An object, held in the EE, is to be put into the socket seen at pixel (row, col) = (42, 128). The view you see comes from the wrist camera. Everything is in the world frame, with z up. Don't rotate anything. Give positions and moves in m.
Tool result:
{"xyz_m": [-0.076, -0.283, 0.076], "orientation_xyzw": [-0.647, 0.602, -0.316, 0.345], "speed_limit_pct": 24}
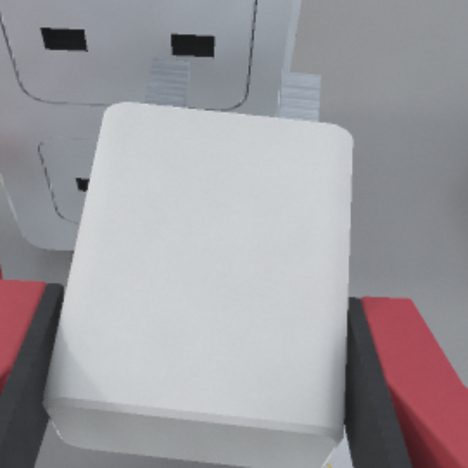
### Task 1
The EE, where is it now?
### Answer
[-0.076, -0.283, 0.076]

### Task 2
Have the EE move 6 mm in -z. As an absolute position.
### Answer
[-0.076, -0.283, 0.070]
